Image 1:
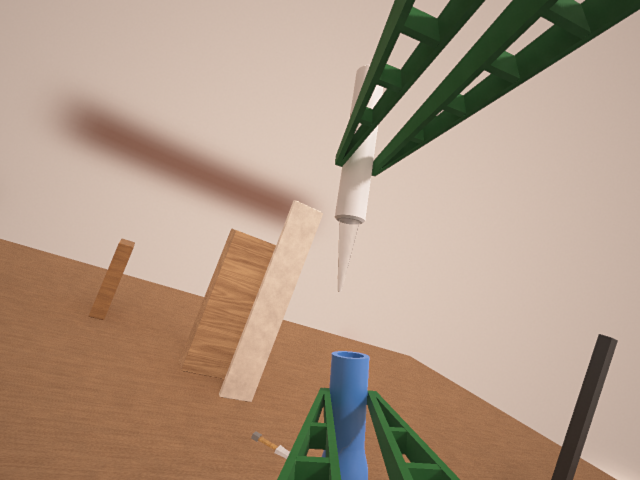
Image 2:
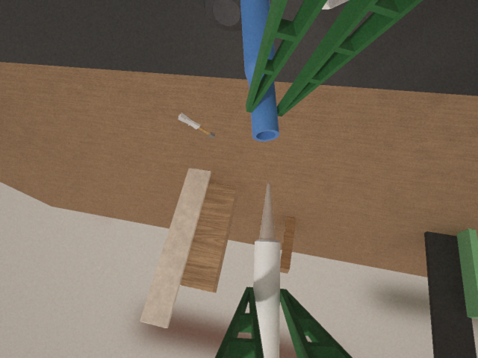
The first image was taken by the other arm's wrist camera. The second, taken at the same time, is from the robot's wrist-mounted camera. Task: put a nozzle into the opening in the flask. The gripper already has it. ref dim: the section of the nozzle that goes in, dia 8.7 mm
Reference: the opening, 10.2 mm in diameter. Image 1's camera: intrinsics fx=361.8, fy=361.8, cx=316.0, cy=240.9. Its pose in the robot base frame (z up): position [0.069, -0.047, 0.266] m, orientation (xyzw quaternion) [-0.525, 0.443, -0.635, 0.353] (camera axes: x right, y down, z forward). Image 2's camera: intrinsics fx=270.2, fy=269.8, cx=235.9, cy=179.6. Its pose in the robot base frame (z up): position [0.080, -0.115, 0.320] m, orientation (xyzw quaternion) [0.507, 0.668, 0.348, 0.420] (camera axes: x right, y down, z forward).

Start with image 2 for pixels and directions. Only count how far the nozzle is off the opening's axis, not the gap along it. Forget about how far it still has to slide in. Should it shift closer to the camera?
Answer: Yes
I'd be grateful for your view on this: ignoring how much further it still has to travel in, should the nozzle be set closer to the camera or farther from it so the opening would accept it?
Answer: closer
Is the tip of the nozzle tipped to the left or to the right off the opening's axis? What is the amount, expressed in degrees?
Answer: right, 6°
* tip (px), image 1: (339, 291)
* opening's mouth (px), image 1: (350, 354)
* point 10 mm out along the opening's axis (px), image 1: (352, 327)
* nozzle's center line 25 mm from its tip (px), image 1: (347, 233)
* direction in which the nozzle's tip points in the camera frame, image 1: [-0.15, 0.97, -0.17]
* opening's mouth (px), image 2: (265, 135)
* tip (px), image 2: (268, 183)
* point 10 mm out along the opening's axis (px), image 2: (267, 153)
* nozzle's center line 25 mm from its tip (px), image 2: (267, 230)
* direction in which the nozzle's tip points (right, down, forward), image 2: [0.05, -0.97, 0.25]
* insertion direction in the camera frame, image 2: [-0.04, -0.96, 0.28]
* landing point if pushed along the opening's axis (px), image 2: (265, 144)
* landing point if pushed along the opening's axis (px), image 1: (335, 348)
